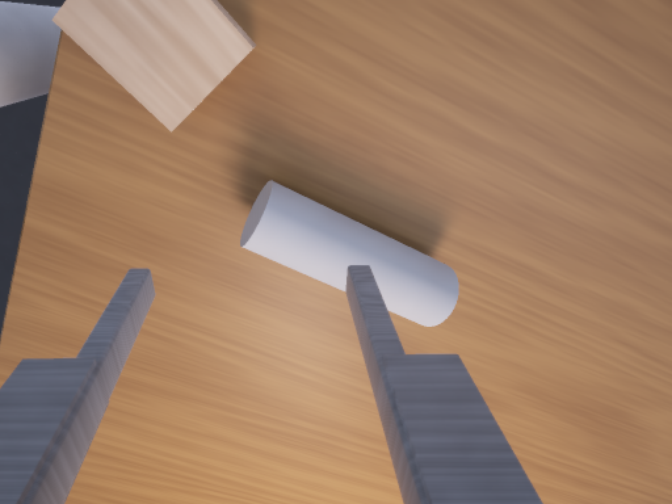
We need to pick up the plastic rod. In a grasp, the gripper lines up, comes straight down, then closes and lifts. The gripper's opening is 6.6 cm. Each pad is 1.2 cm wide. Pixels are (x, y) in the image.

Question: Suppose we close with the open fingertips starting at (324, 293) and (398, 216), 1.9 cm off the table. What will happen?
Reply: It's held firmly, and lifts cleanly.
